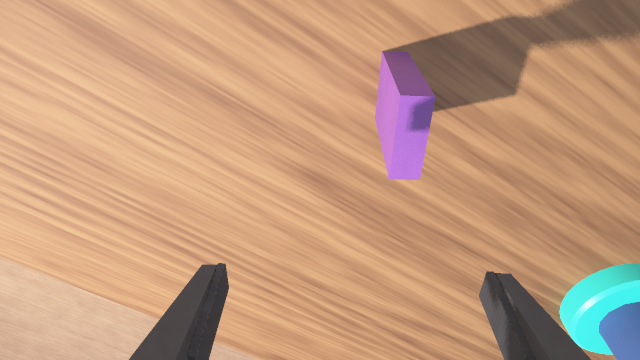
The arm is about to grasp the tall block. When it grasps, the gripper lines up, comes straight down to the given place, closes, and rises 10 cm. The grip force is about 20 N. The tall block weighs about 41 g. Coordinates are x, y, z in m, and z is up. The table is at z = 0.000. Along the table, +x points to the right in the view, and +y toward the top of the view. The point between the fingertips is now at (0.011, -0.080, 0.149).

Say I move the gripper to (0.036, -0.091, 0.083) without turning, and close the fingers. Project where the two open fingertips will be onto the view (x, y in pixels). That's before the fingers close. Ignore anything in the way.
(316, 188) and (486, 193)

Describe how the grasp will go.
The fingers miss it, and close on air.
